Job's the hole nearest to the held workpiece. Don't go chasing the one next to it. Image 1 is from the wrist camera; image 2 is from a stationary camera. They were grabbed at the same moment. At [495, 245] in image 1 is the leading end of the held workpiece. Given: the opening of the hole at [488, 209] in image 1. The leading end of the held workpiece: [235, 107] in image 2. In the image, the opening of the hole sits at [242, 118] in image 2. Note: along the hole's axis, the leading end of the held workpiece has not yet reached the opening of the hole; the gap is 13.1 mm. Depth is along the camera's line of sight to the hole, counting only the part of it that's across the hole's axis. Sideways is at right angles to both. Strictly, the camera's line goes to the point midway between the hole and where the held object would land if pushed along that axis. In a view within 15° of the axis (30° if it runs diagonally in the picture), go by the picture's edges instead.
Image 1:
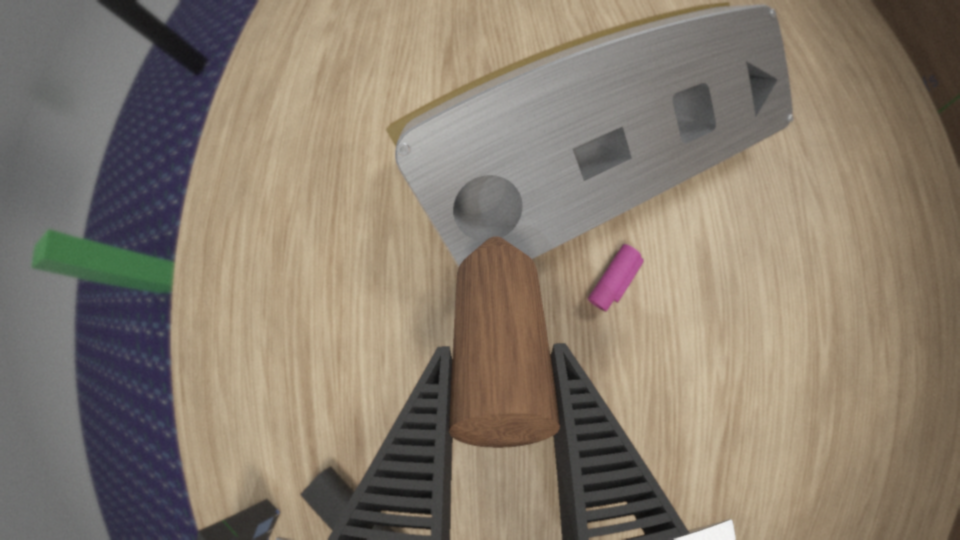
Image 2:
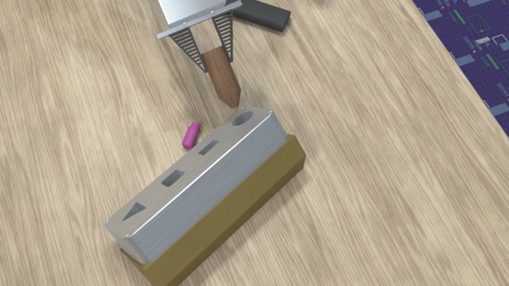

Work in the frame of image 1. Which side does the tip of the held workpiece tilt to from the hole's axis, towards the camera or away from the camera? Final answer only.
towards

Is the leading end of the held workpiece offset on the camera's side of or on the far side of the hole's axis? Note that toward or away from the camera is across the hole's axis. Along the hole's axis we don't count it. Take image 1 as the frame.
far side

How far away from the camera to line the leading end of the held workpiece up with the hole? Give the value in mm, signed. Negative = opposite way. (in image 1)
-9.1

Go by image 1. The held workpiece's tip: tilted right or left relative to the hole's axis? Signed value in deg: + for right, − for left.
13.8

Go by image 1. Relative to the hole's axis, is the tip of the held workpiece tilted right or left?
right
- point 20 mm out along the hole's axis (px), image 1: [498, 228]
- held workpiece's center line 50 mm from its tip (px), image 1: [501, 360]
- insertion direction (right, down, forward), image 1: [-0.16, -0.50, 0.85]
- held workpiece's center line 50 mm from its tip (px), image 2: [218, 67]
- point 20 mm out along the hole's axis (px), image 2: [234, 104]
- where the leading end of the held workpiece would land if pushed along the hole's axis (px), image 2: [241, 116]
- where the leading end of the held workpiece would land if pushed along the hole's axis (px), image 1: [489, 231]

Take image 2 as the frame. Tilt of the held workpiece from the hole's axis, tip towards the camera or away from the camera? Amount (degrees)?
towards, 14.4°

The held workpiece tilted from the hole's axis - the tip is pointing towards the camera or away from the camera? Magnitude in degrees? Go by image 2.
towards, 14.4°
